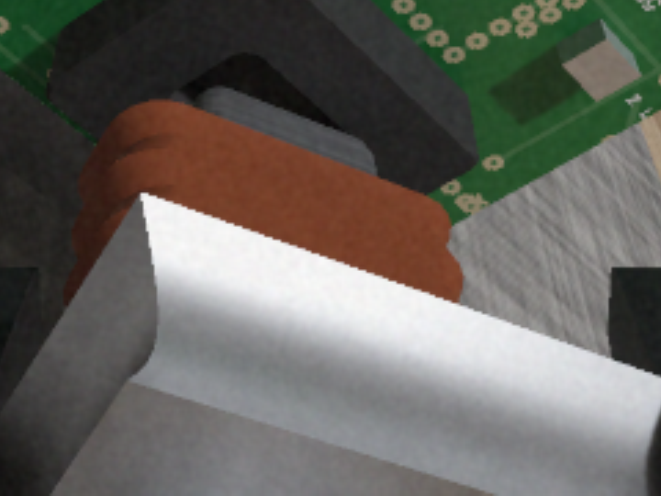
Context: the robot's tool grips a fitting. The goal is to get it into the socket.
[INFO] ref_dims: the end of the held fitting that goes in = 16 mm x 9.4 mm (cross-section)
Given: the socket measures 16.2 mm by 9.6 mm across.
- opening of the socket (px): (267, 130)
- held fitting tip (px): (266, 154)
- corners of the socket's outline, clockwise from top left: (157, 103), (248, 44), (373, 157), (284, 210)
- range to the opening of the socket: 10.3 cm
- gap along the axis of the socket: 2 mm
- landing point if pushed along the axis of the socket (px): (267, 130)

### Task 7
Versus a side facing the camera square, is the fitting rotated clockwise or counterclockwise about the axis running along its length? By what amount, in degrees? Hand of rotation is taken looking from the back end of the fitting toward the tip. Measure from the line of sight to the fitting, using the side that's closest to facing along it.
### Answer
clockwise, 31°

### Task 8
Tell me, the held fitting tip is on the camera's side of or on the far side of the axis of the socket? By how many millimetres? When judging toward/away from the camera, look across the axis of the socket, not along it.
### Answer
0 mm

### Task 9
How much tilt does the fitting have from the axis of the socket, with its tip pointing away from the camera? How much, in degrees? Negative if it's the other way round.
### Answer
5

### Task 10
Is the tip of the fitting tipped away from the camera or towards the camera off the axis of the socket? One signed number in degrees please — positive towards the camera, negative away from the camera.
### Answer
-5

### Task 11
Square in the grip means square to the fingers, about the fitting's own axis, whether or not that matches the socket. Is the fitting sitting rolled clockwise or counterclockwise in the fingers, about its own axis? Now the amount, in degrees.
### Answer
clockwise, 30°

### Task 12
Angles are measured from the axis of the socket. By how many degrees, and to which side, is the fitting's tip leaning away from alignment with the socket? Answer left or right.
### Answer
3 degrees, left

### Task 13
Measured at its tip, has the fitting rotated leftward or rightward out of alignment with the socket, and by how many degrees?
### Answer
Leftward, 3°

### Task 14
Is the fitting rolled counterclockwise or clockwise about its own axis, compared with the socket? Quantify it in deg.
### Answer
counterclockwise, 22°

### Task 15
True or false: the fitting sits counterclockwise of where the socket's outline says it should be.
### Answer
True.
